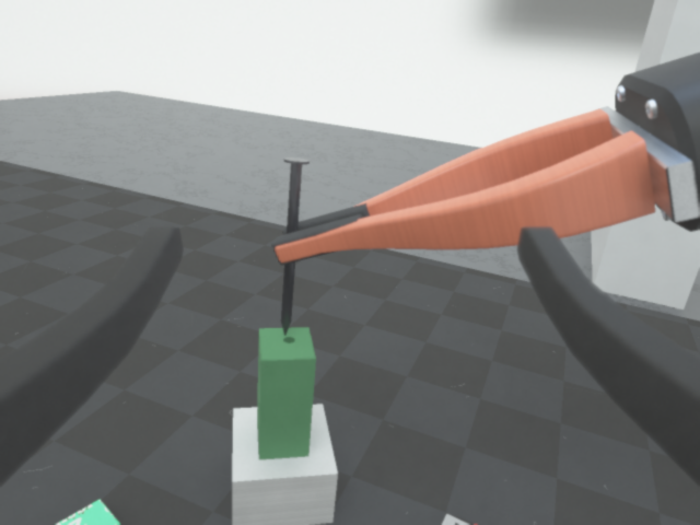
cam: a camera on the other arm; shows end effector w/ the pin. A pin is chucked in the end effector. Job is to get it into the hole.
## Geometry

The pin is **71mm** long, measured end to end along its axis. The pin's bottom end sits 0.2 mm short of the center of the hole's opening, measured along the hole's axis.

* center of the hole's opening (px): (289, 340)
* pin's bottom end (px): (285, 335)
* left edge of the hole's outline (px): (283, 339)
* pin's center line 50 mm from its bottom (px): (293, 216)
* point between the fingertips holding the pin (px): (284, 244)
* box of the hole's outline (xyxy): [283, 336, 295, 343]
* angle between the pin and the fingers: 67°
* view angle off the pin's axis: 64°
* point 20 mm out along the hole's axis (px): (291, 295)
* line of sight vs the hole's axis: 58°
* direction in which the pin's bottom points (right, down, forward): [-0.10, 0.95, 0.31]
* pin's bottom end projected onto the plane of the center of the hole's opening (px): (285, 335)
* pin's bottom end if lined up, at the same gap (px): (289, 339)
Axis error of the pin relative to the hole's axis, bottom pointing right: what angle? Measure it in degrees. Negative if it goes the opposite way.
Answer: -1
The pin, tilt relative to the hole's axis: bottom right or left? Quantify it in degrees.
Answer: left, 1°
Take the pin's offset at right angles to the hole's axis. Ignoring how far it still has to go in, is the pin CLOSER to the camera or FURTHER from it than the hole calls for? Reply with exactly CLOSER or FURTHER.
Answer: FURTHER
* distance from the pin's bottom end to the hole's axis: 3.5 mm
